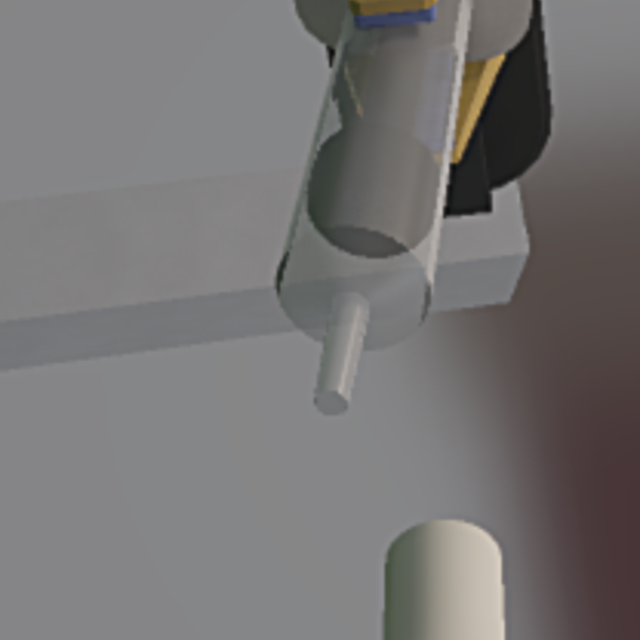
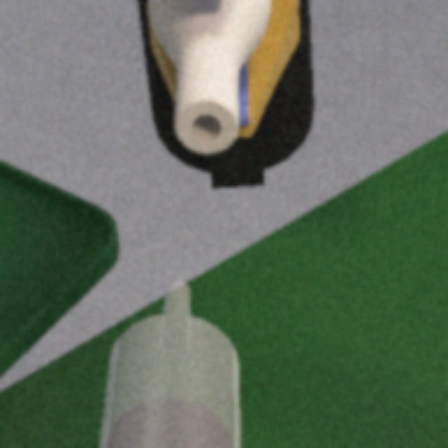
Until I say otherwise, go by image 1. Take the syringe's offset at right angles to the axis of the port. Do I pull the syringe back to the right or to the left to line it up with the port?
right

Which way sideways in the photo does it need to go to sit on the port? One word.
right

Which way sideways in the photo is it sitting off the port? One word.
left

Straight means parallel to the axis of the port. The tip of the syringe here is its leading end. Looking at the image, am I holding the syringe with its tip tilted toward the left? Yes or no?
Yes

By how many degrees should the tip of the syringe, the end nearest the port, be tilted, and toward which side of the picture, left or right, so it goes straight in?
5° to the right

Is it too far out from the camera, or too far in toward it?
Too far out from the camera, 5.3 mm.
